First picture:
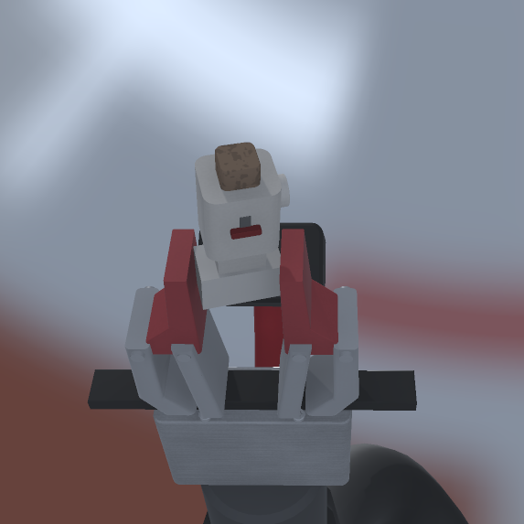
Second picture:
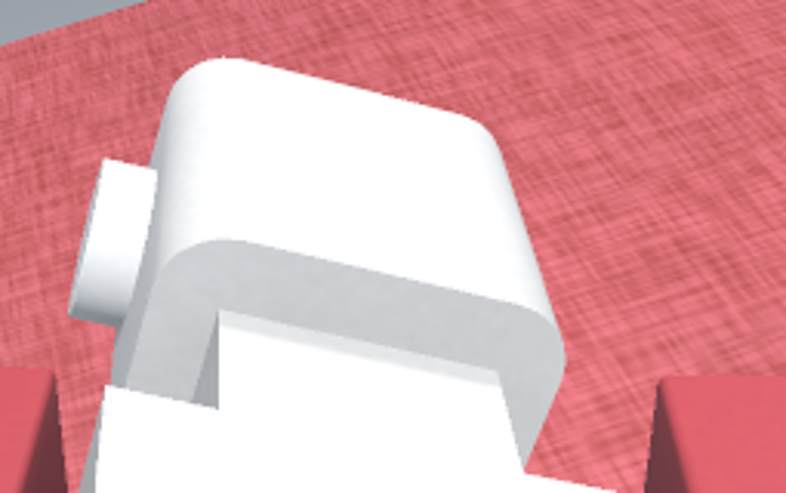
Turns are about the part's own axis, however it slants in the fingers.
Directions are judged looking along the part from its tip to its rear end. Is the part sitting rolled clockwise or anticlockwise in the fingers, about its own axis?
Anticlockwise
